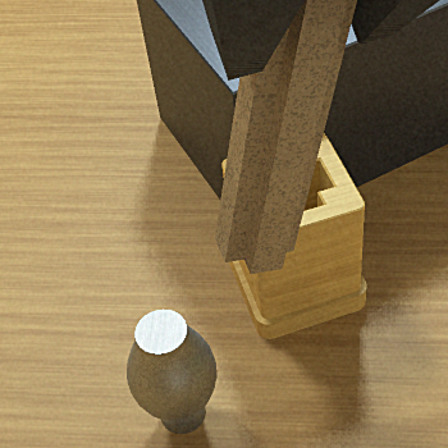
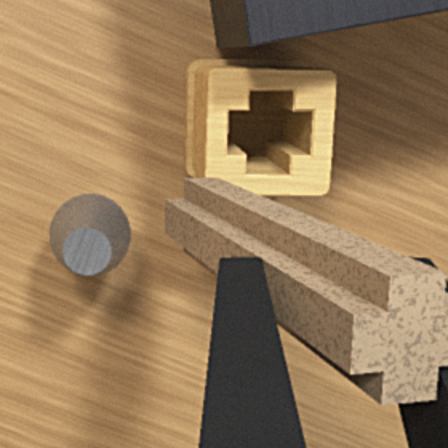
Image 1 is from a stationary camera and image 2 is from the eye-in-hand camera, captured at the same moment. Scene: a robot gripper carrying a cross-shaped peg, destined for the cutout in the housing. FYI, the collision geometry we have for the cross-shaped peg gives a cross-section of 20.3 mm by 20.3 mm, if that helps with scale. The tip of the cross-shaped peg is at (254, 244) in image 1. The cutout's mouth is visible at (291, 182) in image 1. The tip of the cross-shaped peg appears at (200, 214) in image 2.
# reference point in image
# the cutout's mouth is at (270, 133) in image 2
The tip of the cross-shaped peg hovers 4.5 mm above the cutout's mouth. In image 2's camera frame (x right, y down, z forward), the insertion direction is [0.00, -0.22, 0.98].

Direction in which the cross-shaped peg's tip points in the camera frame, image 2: [-0.22, -0.20, 0.95]
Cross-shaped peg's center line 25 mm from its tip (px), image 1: (267, 178)
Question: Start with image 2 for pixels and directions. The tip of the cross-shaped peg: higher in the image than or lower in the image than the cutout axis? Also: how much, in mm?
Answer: 22 mm lower
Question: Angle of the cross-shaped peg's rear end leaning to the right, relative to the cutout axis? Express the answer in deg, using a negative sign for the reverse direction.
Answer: 13
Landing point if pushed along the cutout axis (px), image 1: (255, 254)
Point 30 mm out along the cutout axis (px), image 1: (287, 109)
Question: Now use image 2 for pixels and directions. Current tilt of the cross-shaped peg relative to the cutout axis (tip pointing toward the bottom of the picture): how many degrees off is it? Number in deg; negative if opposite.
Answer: 1
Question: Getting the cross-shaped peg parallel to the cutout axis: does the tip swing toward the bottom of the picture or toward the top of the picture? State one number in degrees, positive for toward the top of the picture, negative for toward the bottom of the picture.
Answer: 1
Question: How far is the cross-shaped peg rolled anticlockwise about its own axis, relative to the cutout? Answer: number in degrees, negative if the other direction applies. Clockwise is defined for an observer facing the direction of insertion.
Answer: 0
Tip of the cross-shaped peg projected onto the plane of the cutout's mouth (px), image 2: (198, 211)
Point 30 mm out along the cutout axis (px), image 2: (292, 146)
